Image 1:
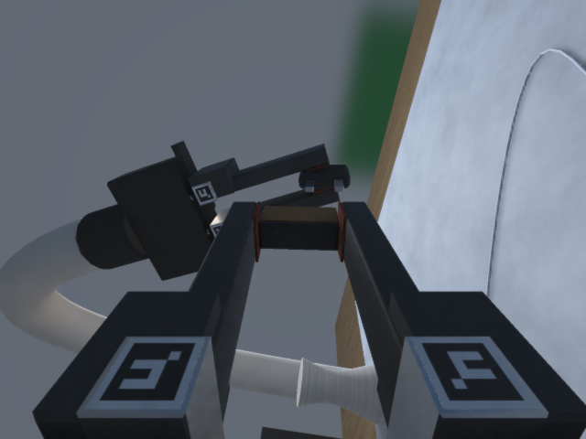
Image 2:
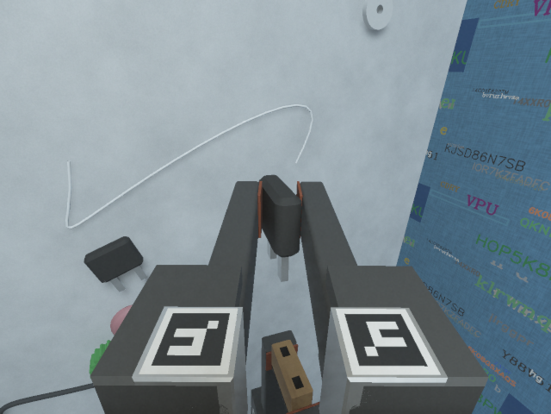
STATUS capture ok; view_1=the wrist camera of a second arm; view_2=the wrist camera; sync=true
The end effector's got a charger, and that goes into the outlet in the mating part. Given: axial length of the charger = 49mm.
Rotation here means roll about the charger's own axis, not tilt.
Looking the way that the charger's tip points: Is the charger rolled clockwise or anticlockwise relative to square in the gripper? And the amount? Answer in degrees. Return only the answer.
anticlockwise, 16°
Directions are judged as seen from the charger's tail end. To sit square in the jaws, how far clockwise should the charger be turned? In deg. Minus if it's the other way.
16
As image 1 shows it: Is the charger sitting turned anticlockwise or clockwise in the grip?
clockwise
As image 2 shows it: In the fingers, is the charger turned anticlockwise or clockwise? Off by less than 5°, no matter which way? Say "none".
anticlockwise
